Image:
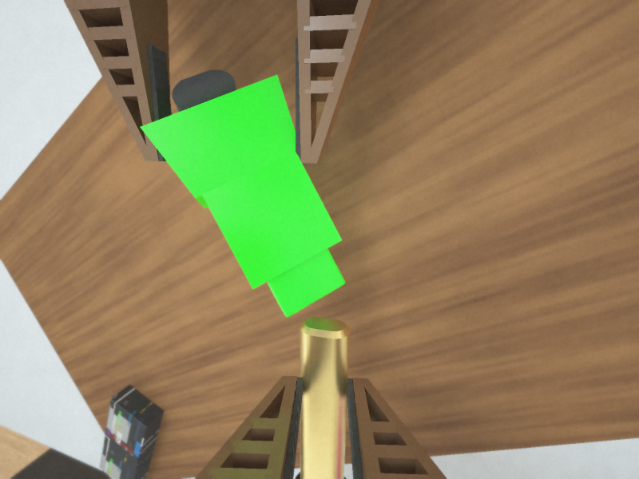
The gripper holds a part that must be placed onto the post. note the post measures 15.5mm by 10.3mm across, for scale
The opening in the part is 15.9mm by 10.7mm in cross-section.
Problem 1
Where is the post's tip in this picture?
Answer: (325, 323)
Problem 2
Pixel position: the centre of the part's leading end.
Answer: (312, 297)
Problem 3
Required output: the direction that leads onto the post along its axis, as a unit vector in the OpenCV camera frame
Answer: [-0.01, 0.97, 0.24]
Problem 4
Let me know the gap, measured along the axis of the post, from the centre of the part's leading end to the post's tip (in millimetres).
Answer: 6.7 mm
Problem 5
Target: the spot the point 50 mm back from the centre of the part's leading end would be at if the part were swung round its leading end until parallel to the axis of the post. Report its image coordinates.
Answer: (314, 130)
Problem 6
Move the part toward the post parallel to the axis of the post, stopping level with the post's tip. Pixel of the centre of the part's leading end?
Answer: (312, 316)
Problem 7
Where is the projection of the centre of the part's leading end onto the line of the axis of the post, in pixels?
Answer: (325, 303)
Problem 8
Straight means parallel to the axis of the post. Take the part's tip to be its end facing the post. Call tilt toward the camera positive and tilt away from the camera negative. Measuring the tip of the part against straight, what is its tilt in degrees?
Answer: +11°
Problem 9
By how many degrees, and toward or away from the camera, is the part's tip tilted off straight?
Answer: 11 degrees, toward the camera.
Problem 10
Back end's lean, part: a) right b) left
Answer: b
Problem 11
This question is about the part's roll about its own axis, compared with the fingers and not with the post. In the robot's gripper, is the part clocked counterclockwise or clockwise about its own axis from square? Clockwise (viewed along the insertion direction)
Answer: Counterclockwise
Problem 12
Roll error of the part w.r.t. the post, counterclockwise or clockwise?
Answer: Counterclockwise
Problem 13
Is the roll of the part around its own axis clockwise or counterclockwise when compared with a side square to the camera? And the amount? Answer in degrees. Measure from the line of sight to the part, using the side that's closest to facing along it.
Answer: Counterclockwise, 7 degrees
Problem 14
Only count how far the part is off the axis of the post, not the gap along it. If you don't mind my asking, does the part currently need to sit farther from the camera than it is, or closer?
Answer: closer
